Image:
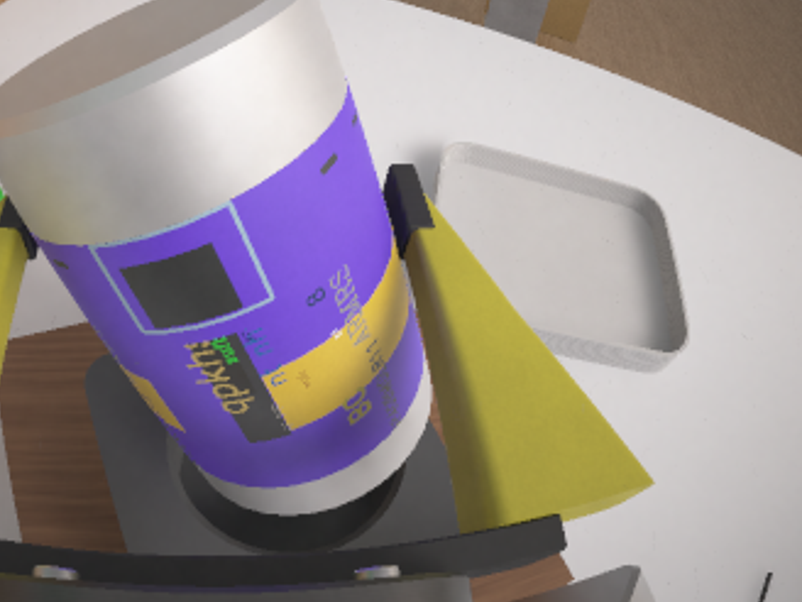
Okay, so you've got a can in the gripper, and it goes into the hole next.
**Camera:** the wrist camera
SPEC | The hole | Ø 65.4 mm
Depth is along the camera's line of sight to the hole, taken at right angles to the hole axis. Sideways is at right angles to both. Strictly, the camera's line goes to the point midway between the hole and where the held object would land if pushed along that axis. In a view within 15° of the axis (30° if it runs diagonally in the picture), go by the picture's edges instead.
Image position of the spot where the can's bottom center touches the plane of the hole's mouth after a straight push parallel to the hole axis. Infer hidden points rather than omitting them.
x=301, y=433

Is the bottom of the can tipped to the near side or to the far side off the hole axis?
Near side

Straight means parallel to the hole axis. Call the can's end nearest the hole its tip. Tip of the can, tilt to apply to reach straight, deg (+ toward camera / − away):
-7°

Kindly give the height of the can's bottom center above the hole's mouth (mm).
18.0

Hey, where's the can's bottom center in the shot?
x=309, y=409

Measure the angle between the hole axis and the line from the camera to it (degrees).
21

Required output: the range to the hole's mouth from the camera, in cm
17.2 cm

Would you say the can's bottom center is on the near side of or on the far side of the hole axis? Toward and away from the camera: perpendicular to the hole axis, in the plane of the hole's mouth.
Far side

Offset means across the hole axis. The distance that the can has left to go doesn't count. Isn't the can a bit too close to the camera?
No

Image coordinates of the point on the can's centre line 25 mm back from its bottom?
x=280, y=348

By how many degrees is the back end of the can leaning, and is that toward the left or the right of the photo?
27°, toward the left.

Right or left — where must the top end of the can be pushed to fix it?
It must be pushed to the right.

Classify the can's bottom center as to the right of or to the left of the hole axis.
Right

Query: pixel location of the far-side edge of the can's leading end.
x=341, y=326
